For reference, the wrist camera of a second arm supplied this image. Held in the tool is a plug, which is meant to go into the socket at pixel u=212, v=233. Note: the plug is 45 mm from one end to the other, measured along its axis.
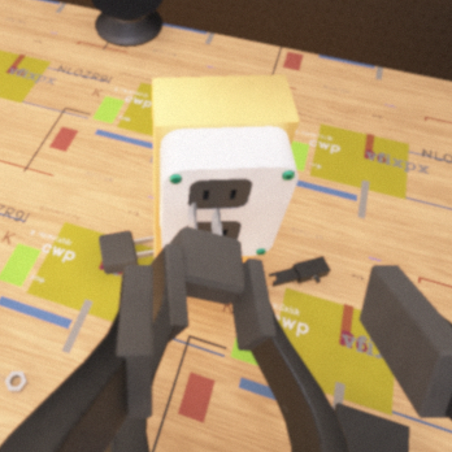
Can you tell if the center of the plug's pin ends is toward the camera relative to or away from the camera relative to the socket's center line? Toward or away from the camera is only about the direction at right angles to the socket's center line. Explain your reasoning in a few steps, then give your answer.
Tip at [203, 208], socket at [212, 233]
Gap along the axis ≈ 1.1 mm
Pushed straight in, it lands at [203, 207]
Its miss has a component of 27.4 px toward the camera
Scale that way ≈ 1.09 px/mm
Offset = 27.4 / 1.09 = 25.1 mm
=> Toward
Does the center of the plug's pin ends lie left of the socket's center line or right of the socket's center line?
Left
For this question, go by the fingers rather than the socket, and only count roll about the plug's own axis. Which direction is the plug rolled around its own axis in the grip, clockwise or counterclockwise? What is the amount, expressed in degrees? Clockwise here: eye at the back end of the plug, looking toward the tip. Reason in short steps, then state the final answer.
Across its tip, its midline runs from [190, 205] to [217, 212]
Square in the fingers, that would run from [190, 205] to [217, 212]
So it's rolled about 0°
=> 0°
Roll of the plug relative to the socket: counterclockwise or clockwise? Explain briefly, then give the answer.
Across its tip, its midline runs from [190, 205] to [217, 212]
Matched to the socket, that would run from [189, 208] to [218, 209]
So it's rolled about 22° clockwise
=> Clockwise
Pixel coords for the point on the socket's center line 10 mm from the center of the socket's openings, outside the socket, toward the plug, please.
[214, 250]
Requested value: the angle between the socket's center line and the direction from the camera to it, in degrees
58°
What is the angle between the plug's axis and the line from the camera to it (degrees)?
54°
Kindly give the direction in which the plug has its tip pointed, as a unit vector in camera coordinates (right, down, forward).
[0.03, -0.82, 0.57]
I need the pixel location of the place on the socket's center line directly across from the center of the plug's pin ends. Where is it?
[212, 235]
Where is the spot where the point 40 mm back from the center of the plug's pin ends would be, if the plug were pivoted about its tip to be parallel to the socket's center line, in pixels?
[212, 283]
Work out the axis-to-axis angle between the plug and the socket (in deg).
4°
